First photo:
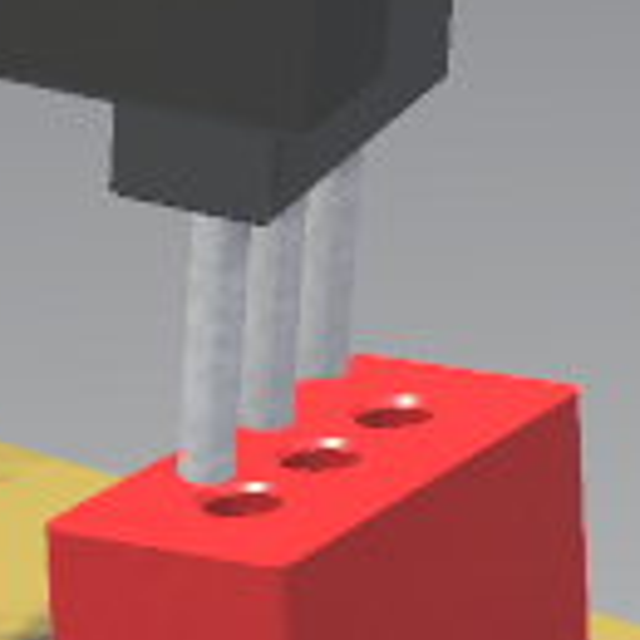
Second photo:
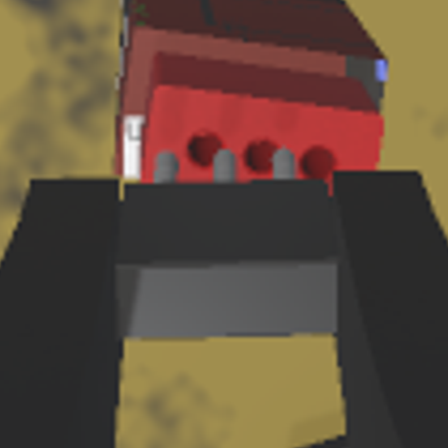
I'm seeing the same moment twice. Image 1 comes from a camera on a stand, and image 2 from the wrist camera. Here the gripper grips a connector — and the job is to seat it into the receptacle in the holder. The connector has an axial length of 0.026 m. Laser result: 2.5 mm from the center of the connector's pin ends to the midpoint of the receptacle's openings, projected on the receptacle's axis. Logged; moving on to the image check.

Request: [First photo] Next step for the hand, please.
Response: Swing the connector's back end 6 degrees left and 6 degrees farther from the camera, pivoting on its leading end. Roll it 10 degrees clockwise, as seen from its back end. Shift the connector 2.0 mm right and 2.8 mm farther from the camera. Then slide it straight in.
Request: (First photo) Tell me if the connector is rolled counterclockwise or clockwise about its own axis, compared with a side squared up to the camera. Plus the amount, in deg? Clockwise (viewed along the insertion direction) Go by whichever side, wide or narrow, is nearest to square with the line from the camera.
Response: clockwise, 22 degrees
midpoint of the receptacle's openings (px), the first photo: (320, 454)
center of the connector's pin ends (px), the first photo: (264, 419)
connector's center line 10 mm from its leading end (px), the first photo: (281, 161)
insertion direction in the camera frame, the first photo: [0.04, 0.99, 0.12]
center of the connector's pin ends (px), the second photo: (225, 160)
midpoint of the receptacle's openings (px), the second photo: (262, 157)
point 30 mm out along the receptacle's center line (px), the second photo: (293, 268)
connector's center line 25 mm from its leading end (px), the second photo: (228, 297)
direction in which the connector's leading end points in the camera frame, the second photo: [-0.02, -0.25, 0.97]
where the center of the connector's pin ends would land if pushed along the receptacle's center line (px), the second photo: (223, 152)
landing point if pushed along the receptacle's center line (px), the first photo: (268, 484)
